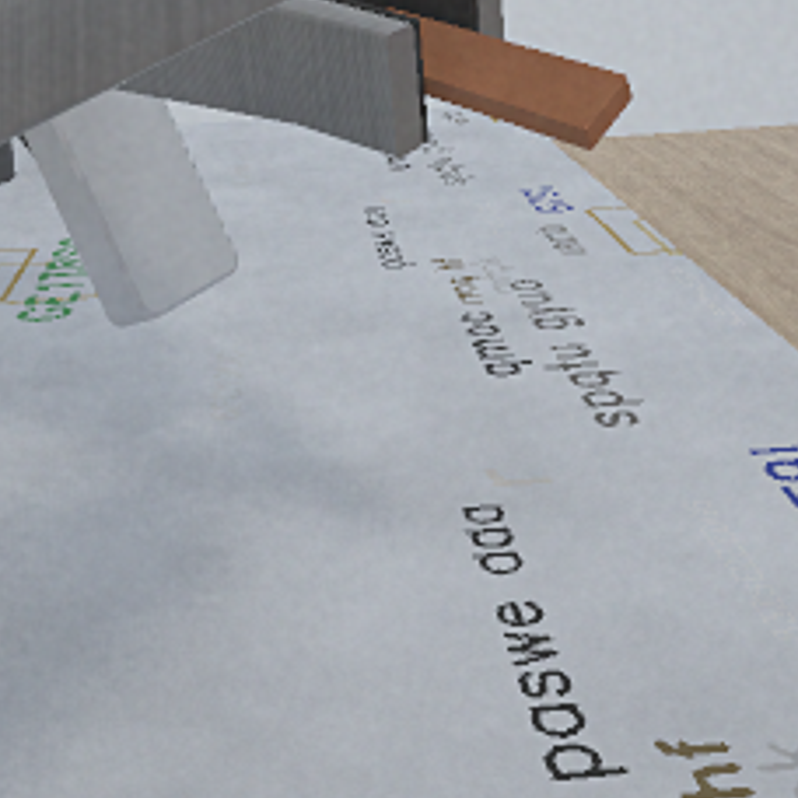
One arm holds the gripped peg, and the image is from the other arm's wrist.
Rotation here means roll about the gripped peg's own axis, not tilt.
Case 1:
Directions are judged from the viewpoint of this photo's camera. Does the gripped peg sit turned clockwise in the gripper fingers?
no
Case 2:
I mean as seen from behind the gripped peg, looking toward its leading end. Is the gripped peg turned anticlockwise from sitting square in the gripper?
no
